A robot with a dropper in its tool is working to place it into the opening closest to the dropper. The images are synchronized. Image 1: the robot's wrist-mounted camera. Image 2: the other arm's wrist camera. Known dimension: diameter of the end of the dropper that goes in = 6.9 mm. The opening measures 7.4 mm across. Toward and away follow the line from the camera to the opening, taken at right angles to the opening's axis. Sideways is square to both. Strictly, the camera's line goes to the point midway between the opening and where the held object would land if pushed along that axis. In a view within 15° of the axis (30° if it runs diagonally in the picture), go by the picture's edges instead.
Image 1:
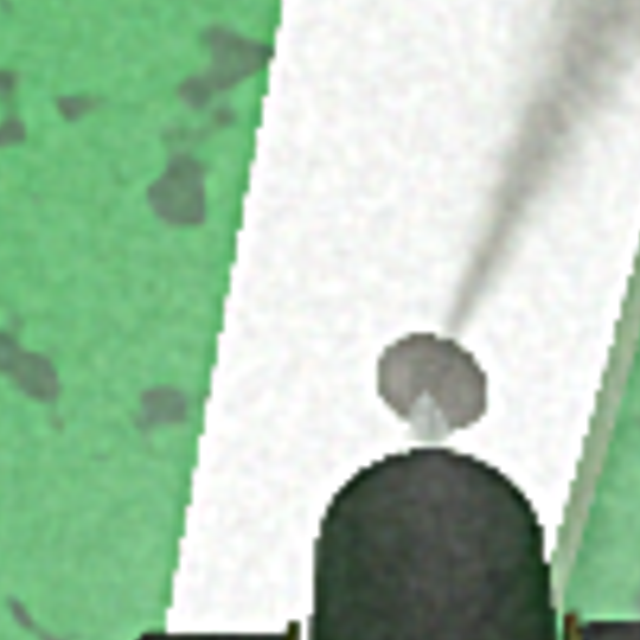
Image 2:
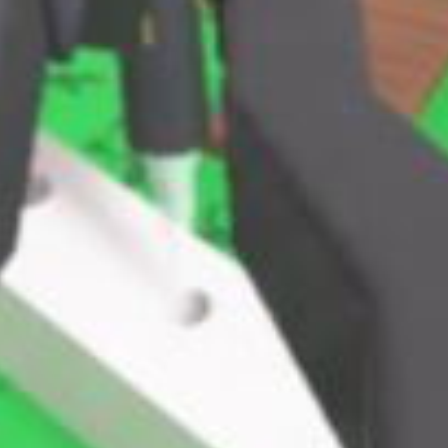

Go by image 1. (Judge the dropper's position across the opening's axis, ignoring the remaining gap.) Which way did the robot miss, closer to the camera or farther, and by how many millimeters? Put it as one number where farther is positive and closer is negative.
-0.7 mm

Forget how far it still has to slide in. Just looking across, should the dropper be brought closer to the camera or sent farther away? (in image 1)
farther away

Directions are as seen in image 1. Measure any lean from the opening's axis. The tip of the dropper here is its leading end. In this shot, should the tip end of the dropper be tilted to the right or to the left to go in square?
It should be tilted to the right.

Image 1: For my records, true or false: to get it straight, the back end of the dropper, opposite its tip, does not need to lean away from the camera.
False

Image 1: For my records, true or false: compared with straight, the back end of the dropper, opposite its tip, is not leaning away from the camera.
True

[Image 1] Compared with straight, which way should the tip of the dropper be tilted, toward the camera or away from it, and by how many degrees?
Toward the camera, 19°
